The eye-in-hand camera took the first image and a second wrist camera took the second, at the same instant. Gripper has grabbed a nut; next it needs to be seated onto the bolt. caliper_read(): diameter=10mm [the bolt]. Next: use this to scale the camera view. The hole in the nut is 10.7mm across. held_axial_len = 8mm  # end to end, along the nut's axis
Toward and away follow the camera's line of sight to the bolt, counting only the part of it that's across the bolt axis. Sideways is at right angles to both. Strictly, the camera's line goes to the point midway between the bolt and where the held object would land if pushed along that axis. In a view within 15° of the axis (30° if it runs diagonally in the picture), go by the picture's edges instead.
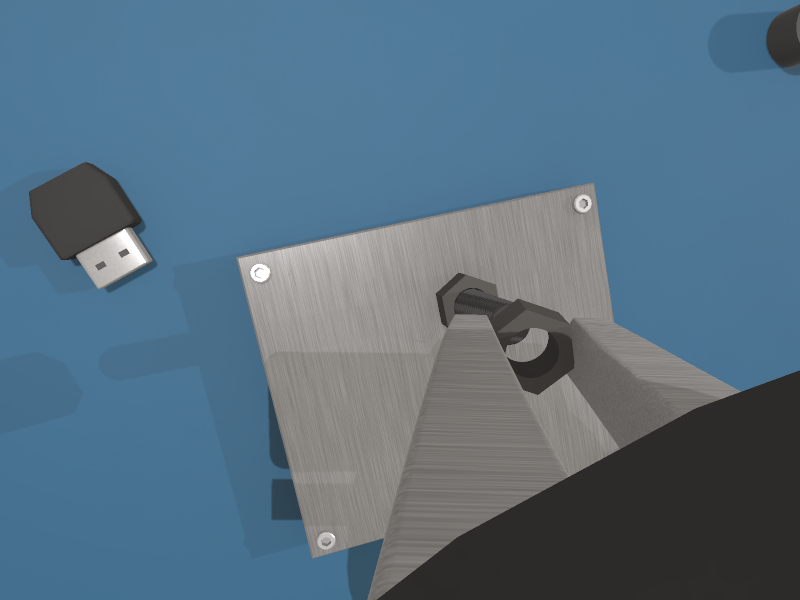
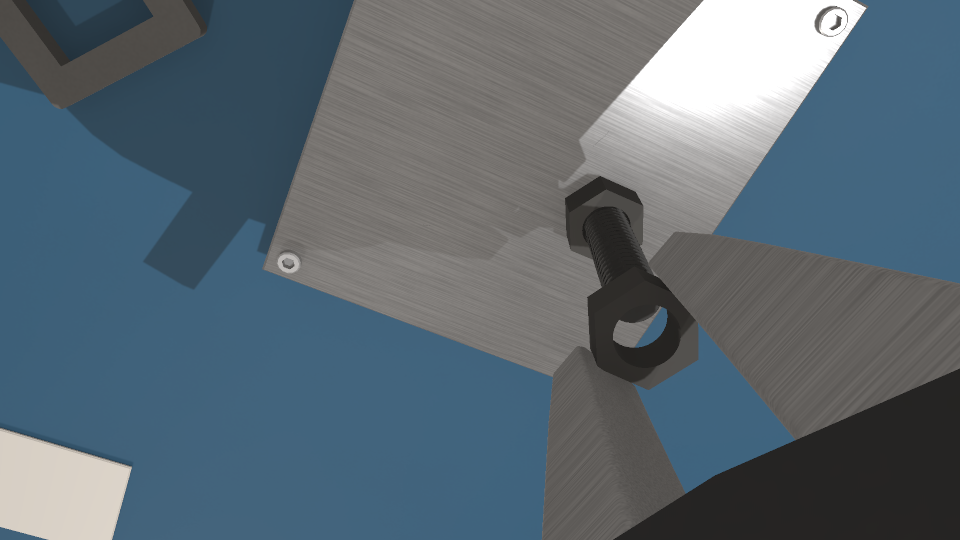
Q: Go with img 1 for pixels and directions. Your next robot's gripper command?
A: Tilt the nut's back end 12° up in the image and 5° away from the camera, pivoting on its leading end. Move the nut 1.7 mm up in the image and 0.9 mm toward the camera. Then slide it straight on.
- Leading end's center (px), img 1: (523, 338)
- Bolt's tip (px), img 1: (511, 324)
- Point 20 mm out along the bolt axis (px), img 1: (548, 341)
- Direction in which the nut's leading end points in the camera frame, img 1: [0.02, -0.27, 0.96]
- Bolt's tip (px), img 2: (635, 301)
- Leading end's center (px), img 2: (635, 318)
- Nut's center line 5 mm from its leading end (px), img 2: (642, 328)
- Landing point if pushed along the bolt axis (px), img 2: (627, 296)
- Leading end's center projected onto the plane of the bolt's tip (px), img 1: (511, 332)
